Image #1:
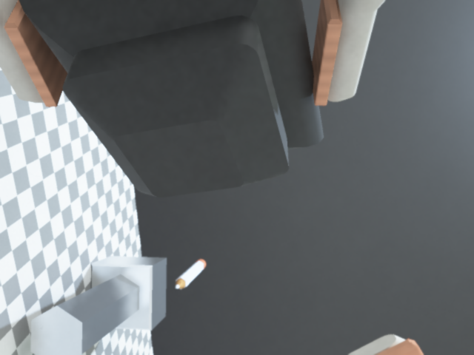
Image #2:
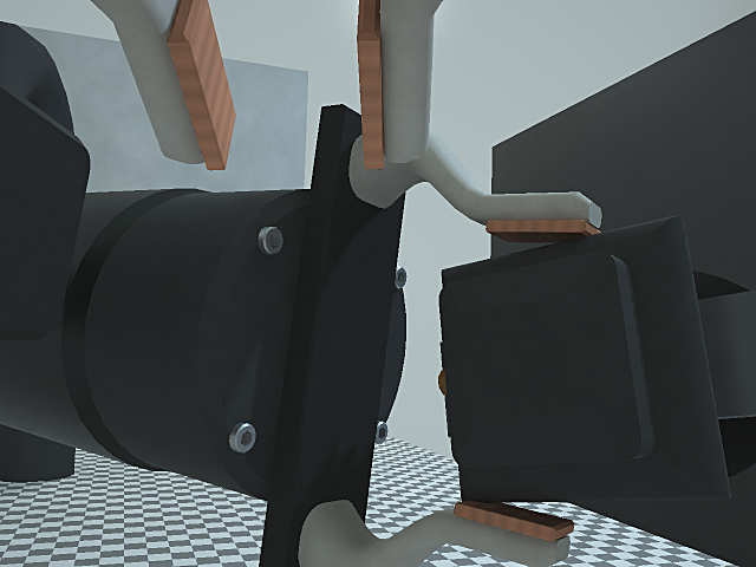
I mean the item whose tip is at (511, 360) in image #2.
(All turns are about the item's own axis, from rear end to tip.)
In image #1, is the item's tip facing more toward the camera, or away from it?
Toward

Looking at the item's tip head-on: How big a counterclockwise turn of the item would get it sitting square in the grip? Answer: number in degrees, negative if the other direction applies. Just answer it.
-13.4

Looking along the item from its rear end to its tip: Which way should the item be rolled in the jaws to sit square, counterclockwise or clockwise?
Counterclockwise

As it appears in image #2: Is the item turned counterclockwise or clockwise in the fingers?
Counterclockwise
